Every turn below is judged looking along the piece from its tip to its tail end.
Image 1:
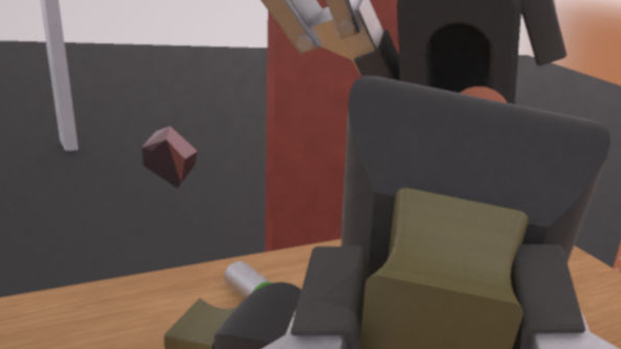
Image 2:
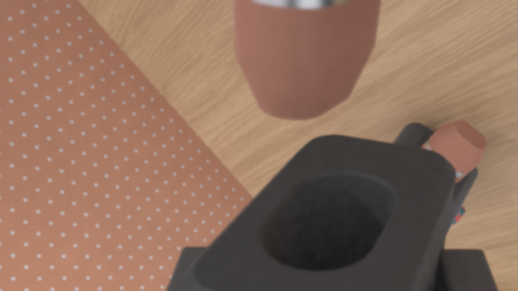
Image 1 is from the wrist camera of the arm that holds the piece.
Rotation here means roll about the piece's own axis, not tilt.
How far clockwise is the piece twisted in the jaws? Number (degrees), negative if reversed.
-8

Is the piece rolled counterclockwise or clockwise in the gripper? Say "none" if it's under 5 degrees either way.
Counterclockwise
